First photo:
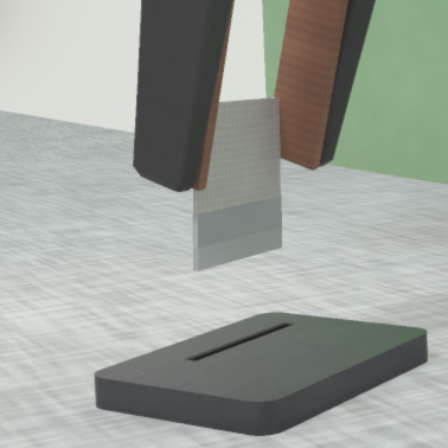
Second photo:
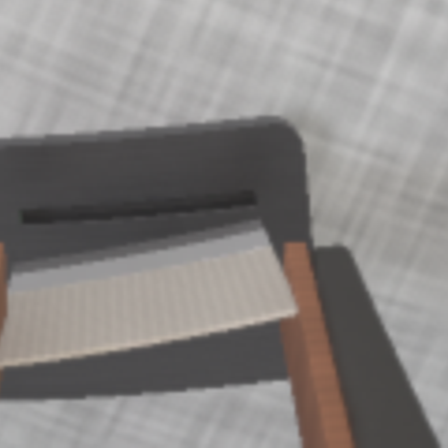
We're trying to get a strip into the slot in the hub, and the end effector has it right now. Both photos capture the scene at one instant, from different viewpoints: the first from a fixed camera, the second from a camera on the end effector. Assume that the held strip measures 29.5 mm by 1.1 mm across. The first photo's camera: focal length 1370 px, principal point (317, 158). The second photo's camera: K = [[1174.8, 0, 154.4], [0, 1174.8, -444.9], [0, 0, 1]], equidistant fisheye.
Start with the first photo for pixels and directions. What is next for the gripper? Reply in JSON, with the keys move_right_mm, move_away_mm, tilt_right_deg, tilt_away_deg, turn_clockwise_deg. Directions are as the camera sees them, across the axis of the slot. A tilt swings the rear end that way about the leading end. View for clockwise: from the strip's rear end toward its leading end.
{"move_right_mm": -0.1, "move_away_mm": 0.1, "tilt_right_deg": -2, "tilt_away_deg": -1, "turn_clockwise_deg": 6}
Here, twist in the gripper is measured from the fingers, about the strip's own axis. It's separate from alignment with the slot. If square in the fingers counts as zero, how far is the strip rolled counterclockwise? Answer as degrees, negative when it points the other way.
11
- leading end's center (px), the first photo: (239, 258)
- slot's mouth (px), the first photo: (242, 340)
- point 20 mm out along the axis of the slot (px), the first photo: (238, 232)
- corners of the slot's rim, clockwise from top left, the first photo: (186, 359), (285, 322), (294, 323), (195, 360)
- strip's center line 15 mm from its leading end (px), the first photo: (239, 176)
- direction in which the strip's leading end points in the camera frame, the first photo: [0.01, 1.00, 0.09]
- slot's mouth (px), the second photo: (138, 210)
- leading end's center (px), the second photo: (137, 247)
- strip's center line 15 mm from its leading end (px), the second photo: (141, 292)
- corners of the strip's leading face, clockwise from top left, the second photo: (15, 263), (257, 219), (259, 227), (17, 271)
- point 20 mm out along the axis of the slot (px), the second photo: (137, 259)
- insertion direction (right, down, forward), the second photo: [-0.01, 0.26, 0.97]
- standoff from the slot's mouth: 15.2 mm
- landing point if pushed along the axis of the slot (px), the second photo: (138, 211)
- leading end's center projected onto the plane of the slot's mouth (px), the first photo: (243, 340)
